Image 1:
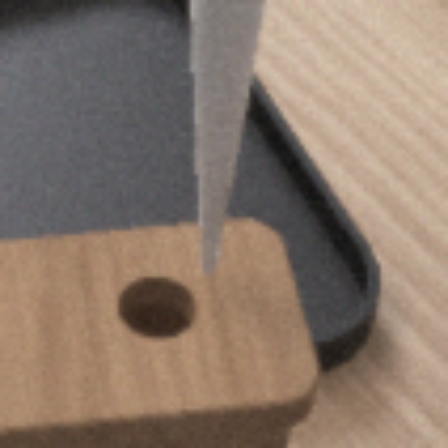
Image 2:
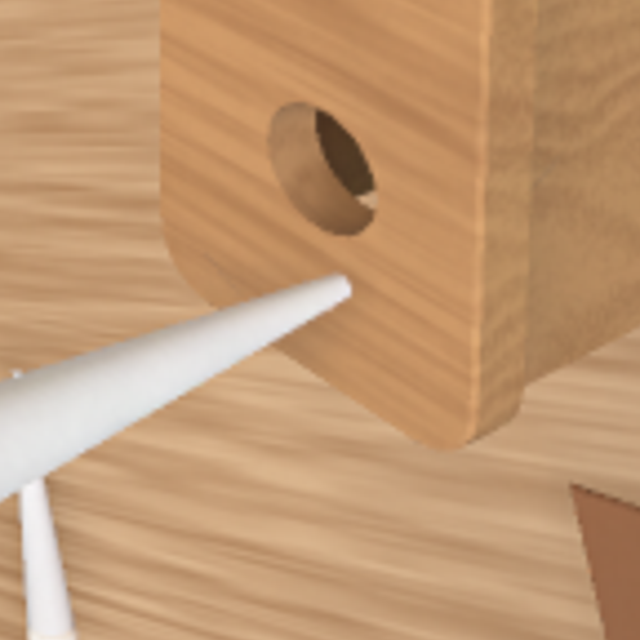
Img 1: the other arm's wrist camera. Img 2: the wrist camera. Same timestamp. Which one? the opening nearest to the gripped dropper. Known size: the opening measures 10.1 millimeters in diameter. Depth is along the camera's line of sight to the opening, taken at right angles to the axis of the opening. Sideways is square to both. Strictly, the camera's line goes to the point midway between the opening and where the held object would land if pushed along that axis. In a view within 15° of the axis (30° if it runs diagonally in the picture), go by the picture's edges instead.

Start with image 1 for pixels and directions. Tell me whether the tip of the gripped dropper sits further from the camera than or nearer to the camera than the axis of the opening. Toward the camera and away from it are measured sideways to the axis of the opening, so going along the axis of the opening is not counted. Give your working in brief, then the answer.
Image 1: tip at [208, 270], opening at [157, 307]
Image 2: tip at [340, 285], opening at [320, 169]
Let g be the gap along the axis, d the offset away from image 1's camera, and s the offset to the right in image 1
s ≈ 6.1 mm
In image 1 it looks 5.3 mm out along the axis: 0.63 g + 0.78 d - 0.01 s = 5.3
In image 2 it looks 2.9 mm out along the axis: 0.75 g - 0.36 d + 0.55 s = 2.9
Solving: g = 1.9 mm, d = 5.3 mm
Final answer: Further
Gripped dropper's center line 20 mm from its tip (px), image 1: [216, 163]
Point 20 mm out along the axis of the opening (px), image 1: [165, 201]
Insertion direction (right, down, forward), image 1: [0.03, 0.72, 0.70]
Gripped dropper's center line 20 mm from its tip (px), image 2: [144, 372]
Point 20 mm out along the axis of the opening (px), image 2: [126, 252]
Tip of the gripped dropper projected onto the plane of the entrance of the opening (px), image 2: [358, 277]
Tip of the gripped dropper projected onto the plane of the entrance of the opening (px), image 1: [207, 280]
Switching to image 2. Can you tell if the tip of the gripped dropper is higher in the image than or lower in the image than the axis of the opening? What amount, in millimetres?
Lower, 7.7 mm
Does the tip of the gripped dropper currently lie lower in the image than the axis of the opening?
Yes
